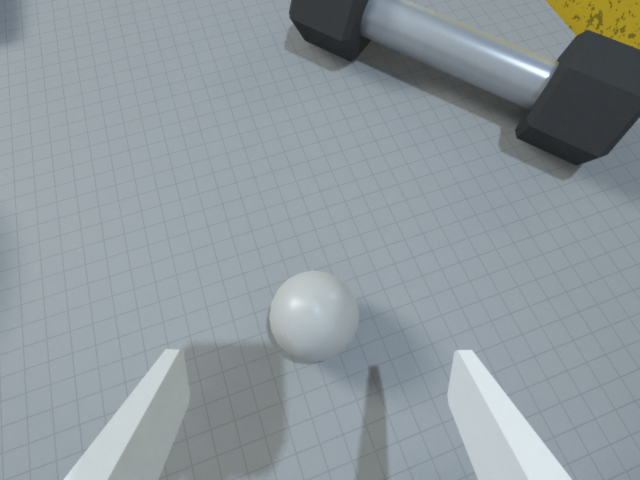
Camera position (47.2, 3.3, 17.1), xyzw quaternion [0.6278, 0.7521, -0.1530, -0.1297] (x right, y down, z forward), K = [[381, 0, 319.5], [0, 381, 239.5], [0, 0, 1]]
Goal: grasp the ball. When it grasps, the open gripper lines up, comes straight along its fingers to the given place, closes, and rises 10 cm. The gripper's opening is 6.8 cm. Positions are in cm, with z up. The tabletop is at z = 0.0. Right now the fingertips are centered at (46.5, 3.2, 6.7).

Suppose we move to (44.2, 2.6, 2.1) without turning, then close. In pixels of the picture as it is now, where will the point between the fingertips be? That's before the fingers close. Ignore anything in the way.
(315, 318)

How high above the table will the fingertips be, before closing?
2.1 cm

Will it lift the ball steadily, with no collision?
Yes

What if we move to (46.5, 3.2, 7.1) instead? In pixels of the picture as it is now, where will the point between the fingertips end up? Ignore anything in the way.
(318, 371)

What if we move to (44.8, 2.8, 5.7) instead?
(317, 315)

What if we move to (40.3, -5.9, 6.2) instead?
(94, 141)

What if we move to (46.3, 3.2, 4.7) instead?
(320, 370)
